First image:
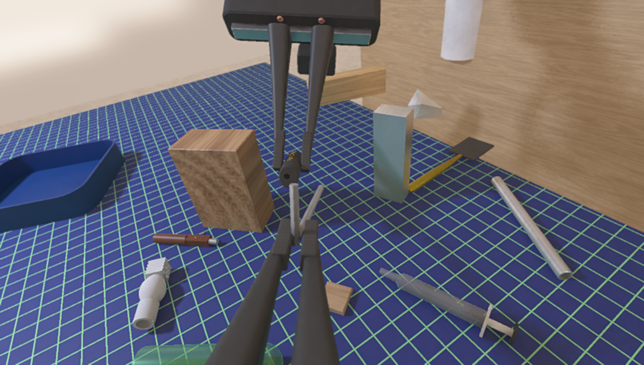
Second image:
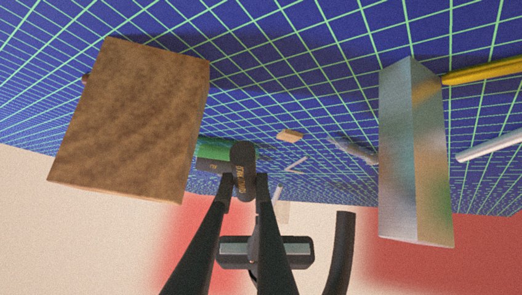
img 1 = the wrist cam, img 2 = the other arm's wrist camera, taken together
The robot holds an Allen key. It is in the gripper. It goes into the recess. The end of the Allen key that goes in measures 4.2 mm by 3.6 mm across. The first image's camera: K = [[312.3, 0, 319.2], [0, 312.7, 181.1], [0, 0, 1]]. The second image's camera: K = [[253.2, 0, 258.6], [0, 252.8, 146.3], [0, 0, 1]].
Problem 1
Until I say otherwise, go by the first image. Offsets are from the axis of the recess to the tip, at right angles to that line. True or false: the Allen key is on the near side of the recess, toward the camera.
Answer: False
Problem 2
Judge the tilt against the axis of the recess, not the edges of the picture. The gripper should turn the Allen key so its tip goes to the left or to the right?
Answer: So the tip goes to the left.
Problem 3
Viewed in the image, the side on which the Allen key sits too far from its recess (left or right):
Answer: Right
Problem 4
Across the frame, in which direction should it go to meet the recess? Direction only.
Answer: left
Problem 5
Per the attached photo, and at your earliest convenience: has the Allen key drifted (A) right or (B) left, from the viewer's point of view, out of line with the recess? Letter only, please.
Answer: A
